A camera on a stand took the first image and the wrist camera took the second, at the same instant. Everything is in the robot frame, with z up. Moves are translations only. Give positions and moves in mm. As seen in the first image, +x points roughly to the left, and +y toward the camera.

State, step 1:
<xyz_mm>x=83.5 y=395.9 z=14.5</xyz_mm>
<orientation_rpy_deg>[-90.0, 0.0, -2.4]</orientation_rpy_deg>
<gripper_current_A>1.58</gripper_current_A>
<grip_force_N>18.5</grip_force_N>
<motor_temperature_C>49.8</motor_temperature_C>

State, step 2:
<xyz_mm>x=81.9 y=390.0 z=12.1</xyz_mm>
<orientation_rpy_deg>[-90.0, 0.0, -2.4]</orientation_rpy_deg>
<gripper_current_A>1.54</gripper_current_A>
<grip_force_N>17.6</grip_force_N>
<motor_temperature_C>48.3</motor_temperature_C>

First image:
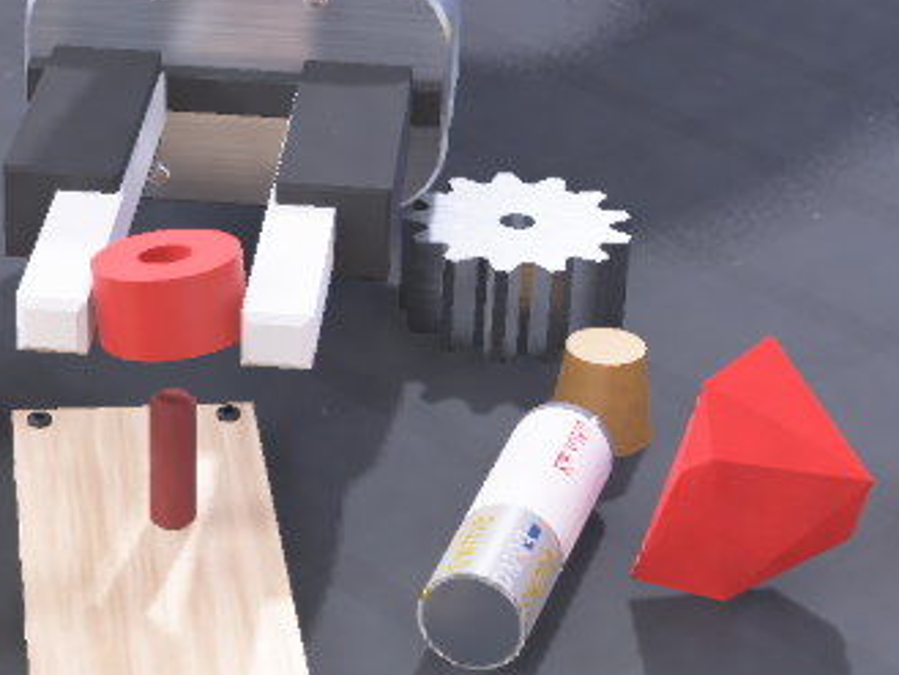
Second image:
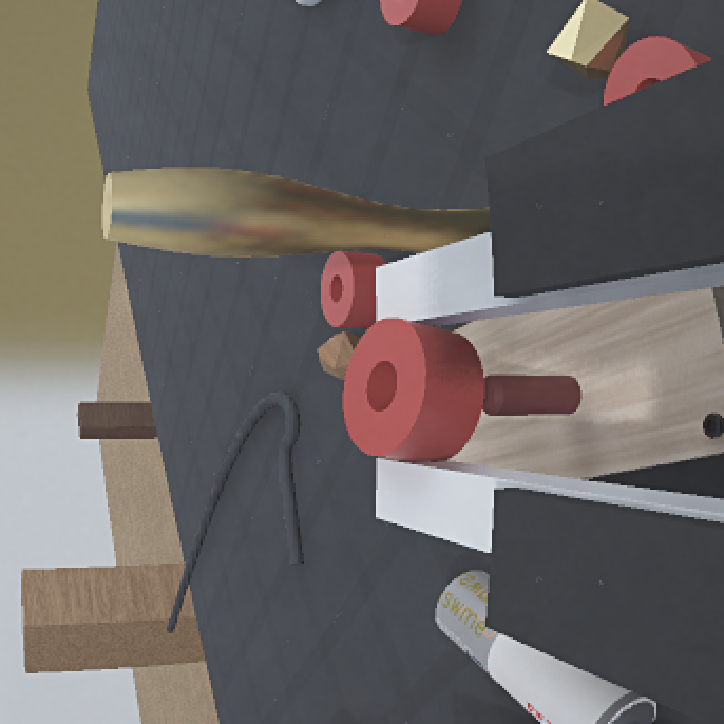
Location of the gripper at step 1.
x=83.5 y=395.9 z=14.5
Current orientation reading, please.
[-90.0, 0.0, -2.4]
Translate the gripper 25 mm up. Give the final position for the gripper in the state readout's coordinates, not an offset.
x=81.9 y=390.0 z=37.1
